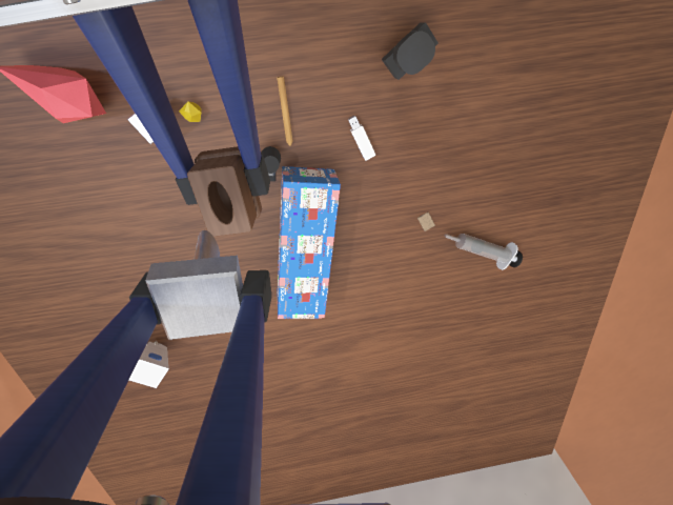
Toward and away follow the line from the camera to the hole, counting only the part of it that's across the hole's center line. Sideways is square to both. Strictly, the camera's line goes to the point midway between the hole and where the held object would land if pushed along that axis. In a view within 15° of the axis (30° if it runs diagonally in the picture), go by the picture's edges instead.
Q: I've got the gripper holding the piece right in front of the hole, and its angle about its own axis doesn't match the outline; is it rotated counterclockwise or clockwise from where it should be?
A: It's rotated 8° clockwise from where it should be.

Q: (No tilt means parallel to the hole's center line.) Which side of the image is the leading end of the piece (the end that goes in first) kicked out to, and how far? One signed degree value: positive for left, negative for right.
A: 10°

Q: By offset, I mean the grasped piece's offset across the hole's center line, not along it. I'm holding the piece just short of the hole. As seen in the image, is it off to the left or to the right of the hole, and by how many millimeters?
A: To the right, 4.6 mm

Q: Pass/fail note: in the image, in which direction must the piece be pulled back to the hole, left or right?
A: Left

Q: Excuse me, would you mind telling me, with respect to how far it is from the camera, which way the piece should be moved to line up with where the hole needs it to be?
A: Nearer the camera

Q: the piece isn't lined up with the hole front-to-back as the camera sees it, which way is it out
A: back, away from the camera

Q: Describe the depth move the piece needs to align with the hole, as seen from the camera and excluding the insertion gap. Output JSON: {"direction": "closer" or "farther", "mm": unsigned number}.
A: {"direction": "closer", "mm": 4.9}
